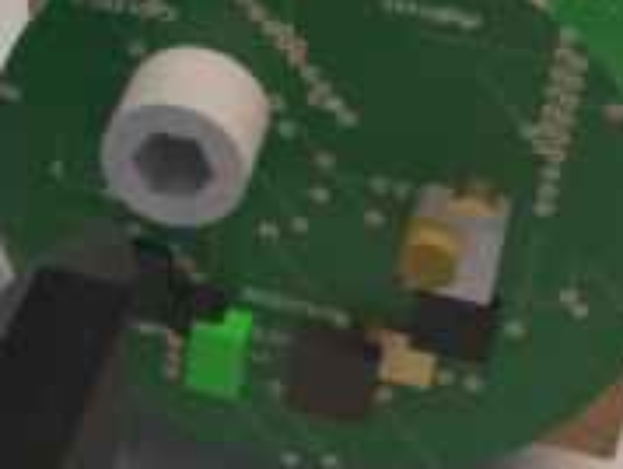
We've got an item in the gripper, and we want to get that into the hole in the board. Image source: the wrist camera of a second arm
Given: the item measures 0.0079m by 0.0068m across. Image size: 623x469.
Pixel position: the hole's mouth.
(172, 166)
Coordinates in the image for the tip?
(102, 259)
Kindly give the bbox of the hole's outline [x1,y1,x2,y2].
[132, 132, 213, 199]
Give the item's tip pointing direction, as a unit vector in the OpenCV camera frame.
[0.39, -0.21, 0.90]
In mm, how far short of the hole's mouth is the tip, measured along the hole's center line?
18.0 mm
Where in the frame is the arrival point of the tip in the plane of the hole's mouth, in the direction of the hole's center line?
(151, 150)
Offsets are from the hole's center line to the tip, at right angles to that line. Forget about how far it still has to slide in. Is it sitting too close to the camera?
Yes
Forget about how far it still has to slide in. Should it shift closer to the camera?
No
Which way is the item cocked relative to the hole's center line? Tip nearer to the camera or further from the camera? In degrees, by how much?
further, 19.2°
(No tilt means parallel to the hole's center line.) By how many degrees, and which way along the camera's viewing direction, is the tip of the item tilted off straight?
19.2° away from the camera
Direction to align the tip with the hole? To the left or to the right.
right
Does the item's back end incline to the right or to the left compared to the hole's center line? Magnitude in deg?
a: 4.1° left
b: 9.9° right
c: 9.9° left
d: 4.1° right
c
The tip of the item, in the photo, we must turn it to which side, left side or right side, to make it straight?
left
